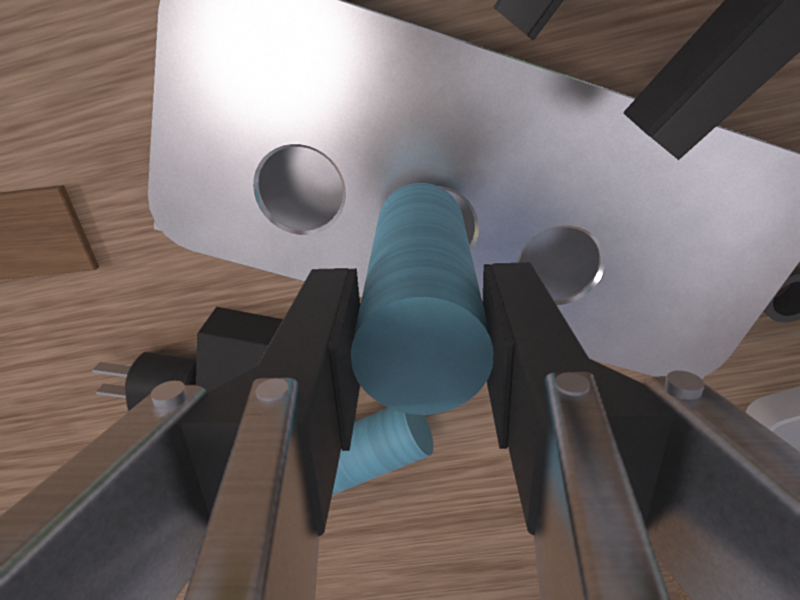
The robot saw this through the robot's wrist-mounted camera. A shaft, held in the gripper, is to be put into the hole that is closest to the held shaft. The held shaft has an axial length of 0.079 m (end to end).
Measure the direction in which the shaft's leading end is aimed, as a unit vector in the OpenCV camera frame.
[0.03, -0.47, 0.88]
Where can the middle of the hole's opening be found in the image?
(433, 230)
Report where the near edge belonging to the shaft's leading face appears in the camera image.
(418, 182)
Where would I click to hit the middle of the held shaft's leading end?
(420, 224)
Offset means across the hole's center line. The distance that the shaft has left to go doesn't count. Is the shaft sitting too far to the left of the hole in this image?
Yes
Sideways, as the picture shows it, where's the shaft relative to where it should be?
Too far left
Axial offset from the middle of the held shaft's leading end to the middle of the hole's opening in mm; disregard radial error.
8 mm
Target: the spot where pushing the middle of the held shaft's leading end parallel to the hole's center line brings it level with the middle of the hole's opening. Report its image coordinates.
(420, 217)
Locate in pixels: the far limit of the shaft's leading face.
(422, 263)
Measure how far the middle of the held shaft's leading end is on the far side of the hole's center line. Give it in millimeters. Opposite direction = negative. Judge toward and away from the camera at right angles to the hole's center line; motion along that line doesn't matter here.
-5
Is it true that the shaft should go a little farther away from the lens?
Yes
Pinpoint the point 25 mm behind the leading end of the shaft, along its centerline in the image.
(420, 254)
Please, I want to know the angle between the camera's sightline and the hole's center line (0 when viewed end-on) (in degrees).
21°
